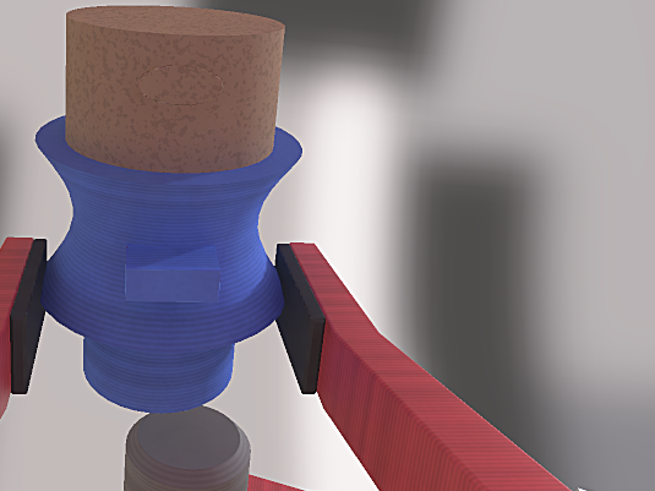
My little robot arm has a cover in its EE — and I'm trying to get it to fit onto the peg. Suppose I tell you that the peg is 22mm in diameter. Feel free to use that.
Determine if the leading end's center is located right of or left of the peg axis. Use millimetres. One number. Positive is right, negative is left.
-6.2
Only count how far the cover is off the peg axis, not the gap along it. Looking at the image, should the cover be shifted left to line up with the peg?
No
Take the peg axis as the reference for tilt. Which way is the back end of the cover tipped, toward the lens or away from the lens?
Toward the lens
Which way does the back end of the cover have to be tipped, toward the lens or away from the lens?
Away from the lens
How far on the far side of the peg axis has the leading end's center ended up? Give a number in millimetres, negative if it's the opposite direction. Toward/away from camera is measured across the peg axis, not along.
2.9
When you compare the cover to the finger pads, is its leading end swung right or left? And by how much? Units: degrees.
0.0 deg
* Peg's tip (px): [189, 434]
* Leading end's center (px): [158, 364]
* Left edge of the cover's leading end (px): [84, 360]
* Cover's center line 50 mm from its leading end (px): [172, 87]
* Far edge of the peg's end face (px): [189, 403]
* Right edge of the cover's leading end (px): [232, 369]
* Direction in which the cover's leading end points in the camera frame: [-0.06, 0.96, 0.29]
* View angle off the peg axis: 54.2 deg
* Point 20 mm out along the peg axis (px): [196, 330]
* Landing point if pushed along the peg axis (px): [154, 421]
